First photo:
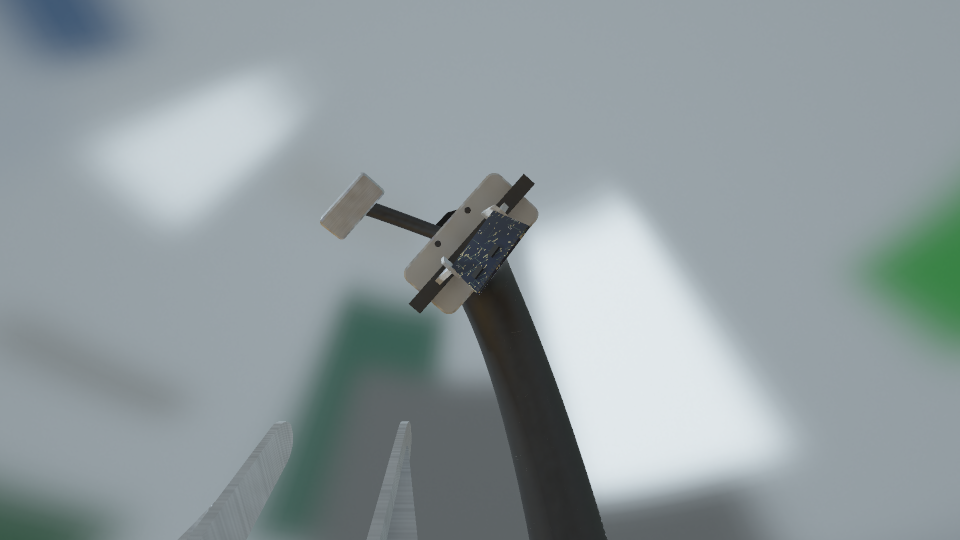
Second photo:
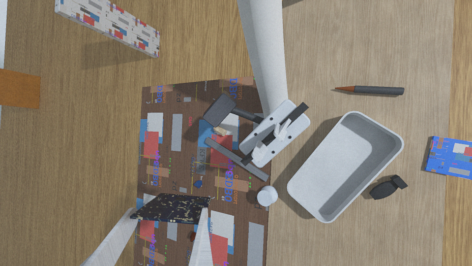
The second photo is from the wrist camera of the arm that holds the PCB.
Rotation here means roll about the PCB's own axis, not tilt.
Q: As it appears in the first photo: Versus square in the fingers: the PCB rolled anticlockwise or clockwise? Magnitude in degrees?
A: 5 degrees anticlockwise

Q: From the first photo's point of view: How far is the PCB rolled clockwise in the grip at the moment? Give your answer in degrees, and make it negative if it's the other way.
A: -5

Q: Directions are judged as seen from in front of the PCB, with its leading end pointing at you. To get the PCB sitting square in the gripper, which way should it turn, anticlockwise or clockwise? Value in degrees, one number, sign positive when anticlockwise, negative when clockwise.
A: -5

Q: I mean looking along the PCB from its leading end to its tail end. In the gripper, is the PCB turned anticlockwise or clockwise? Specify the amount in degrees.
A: 5 degrees anticlockwise

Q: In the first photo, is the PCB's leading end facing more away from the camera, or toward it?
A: Toward
